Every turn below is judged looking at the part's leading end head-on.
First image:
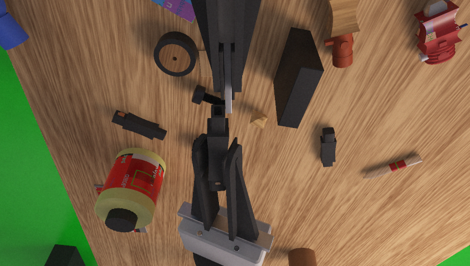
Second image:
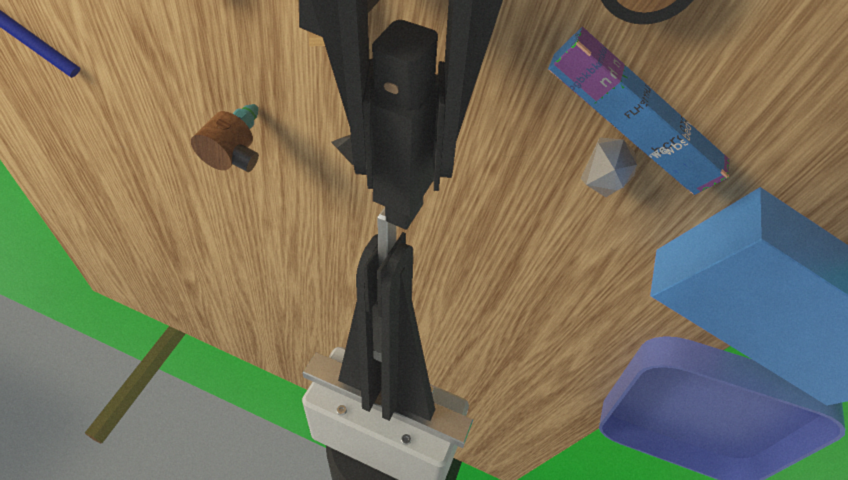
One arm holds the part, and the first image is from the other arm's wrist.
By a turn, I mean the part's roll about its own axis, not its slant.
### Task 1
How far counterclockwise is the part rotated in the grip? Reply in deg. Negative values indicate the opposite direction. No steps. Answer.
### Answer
26
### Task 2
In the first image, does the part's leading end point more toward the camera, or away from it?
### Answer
toward
